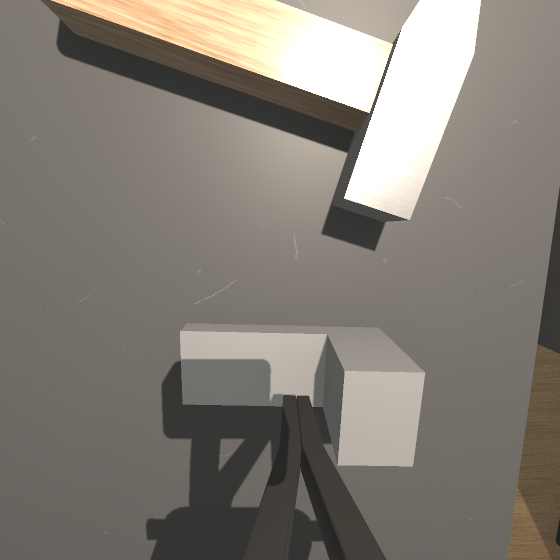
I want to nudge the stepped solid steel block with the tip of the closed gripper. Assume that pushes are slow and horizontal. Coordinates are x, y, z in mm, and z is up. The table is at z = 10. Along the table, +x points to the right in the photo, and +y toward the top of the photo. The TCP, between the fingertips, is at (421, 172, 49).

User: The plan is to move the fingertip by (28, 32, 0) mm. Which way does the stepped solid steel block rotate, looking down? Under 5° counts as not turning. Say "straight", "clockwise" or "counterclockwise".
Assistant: clockwise

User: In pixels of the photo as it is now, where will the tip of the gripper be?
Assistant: (360, 339)

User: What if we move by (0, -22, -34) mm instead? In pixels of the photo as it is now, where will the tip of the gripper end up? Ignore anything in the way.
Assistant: (291, 403)

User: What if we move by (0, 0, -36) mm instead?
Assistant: (291, 367)
